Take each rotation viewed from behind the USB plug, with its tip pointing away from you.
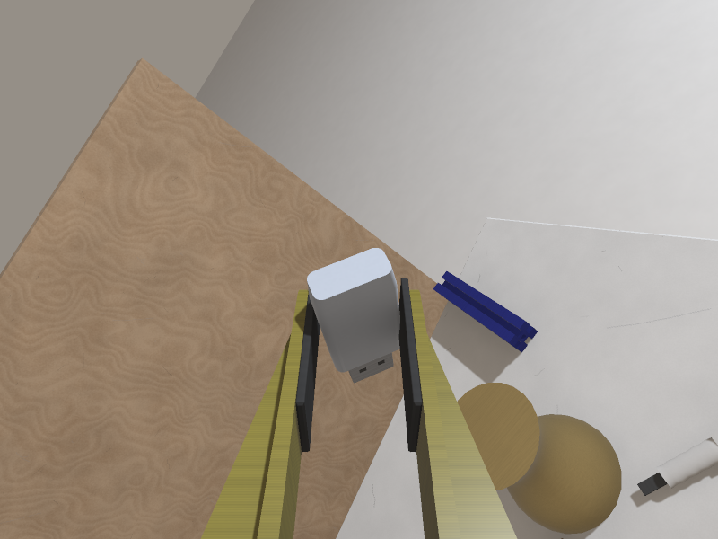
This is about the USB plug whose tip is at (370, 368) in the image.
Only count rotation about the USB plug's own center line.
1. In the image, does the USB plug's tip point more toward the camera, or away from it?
Away

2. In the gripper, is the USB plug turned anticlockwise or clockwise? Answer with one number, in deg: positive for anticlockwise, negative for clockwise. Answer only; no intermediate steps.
22
